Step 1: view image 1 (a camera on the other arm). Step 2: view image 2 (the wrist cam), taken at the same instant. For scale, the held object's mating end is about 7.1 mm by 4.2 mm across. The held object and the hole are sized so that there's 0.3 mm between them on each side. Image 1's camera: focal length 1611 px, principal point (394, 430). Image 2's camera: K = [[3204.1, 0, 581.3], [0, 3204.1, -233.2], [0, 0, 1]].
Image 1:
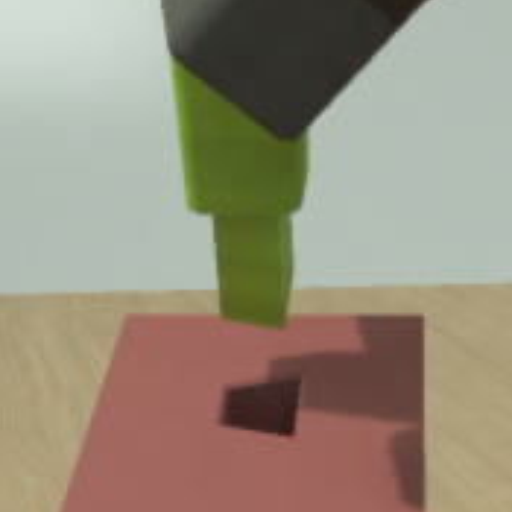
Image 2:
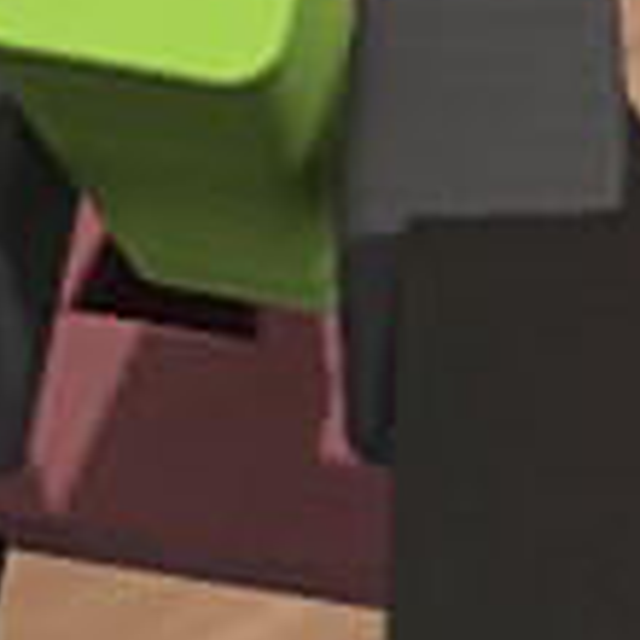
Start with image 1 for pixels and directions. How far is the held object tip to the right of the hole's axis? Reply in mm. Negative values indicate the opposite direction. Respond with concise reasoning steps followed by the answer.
Tip at (257, 302), hole at (261, 403)
Gap along the axis ≈ 5.5 mm
Pushed straight in, it lands at (261, 375)
Its miss has a component of 1.8 px to the right
Scale that way ≈ 15.15 px/mm
Offset = 1.8 / 15.15 = 0.1 mm
Answer: 0.1

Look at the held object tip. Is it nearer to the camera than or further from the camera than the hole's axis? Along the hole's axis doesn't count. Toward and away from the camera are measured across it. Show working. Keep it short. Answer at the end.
Tip at (257, 302), hole at (261, 403)
Gap along the axis ≈ 5.5 mm
Pushed straight in, it lands at (261, 375)
Its miss has a component of 28.6 px further from the camera
Scale that way ≈ 7.5 px/mm
Offset = 28.6 / 7.5 = 3.8 mm
Answer: Further

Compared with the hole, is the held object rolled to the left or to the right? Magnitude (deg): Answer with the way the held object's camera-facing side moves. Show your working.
Across its tip, its midline runs from (225, 301) to (289, 302)
Matched to the hole, that would run from (225, 302) to (289, 301)
So it's rolled about 2° to the left
Answer: Left, 2°

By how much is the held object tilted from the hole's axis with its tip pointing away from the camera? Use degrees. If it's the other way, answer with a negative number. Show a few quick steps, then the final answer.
If it were straight, the held object would be seen about 63° from end-on
It's seen about 58° from end-on
Its back end leans 63 - 58 = 5° nearer to the camera, so its tip points further from the camera
Answer: 5
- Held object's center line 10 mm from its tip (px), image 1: (247, 164)
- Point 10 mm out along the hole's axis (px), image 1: (253, 264)
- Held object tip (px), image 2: (268, 249)
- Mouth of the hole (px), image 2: (173, 266)
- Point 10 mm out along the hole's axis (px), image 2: (168, 217)
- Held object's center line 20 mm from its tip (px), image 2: (220, 124)
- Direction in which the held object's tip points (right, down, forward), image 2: [-0.01, 0.35, 0.94]
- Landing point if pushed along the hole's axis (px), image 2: (267, 275)
